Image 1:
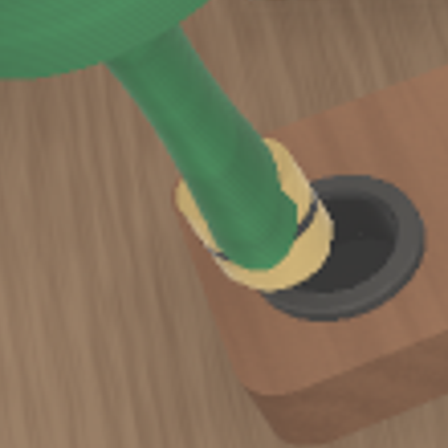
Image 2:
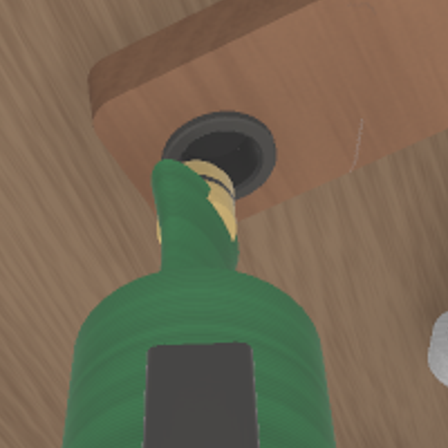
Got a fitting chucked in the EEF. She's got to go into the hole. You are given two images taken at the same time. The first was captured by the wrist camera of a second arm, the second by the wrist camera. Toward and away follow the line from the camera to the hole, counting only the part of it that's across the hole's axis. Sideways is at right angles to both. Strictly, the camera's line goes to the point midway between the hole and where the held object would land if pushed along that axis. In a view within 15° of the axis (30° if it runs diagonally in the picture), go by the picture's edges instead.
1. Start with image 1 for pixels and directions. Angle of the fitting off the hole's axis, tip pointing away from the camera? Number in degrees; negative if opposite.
-12

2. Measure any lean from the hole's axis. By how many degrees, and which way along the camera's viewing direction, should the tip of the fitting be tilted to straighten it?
12° away from the camera
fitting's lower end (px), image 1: (285, 256)
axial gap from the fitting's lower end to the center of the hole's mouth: 1.5 mm
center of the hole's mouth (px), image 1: (333, 240)
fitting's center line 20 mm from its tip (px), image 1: (195, 120)
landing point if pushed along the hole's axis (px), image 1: (290, 264)
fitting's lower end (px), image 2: (195, 186)
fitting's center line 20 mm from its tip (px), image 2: (196, 264)
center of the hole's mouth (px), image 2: (220, 163)
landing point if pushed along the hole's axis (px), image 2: (194, 179)

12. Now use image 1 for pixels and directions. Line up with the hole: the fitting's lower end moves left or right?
right
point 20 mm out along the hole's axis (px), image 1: (270, 126)

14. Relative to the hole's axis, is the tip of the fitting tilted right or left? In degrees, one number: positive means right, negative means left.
3

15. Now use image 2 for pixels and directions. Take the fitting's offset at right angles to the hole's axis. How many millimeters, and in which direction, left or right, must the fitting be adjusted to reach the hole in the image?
4.6 mm, right

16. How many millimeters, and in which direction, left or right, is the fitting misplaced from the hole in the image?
4.6 mm, left

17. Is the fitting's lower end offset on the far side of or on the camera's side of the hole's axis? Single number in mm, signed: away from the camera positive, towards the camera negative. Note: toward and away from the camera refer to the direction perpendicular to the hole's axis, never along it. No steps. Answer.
2.1
